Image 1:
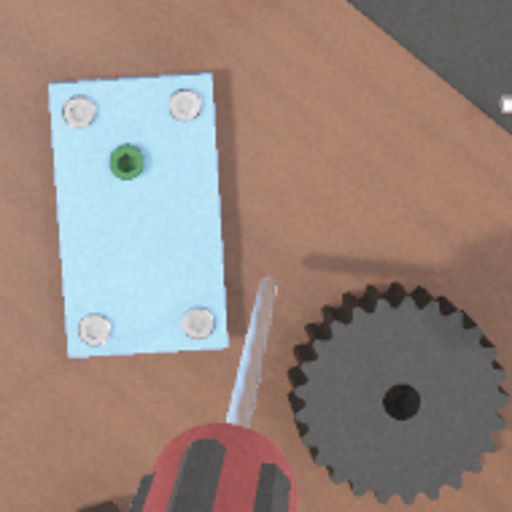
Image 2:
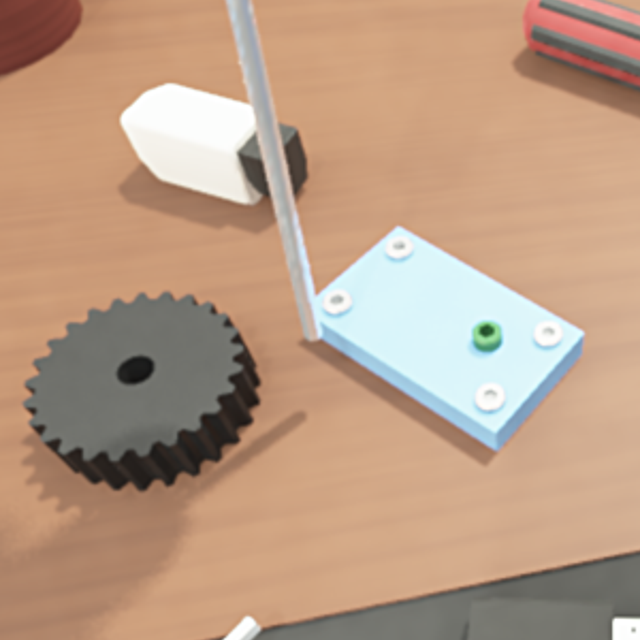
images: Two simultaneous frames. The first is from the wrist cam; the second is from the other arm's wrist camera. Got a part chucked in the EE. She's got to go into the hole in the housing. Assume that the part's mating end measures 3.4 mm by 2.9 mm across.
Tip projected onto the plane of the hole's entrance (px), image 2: [321, 354]
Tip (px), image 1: [268, 284]
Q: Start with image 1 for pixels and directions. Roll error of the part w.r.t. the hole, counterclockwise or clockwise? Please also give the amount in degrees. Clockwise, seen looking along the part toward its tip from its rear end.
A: Can't tell exactly from this view: probably between 18° clockwise and 17° counterclockwise. I'd look again from closer, or from another side.
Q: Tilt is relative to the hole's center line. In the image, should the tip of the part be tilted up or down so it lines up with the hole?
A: down
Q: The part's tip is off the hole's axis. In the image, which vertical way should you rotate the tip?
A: Down
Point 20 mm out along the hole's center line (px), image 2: [479, 267]
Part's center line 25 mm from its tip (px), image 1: [259, 328]
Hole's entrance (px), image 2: [486, 330]
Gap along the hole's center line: 6 mm
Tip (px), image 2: [313, 336]
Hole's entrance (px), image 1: [126, 163]
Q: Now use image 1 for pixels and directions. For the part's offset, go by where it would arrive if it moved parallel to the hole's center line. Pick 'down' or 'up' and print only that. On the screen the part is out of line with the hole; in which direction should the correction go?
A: up
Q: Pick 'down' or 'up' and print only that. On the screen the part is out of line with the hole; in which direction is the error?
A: down
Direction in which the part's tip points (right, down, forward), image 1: [0.18, -0.19, 0.97]
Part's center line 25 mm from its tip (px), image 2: [290, 232]
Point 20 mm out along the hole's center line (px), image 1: [125, 178]
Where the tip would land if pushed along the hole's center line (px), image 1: [265, 276]
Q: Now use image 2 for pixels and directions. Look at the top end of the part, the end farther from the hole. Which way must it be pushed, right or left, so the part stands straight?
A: Left
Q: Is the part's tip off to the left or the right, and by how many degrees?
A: The left, 5°
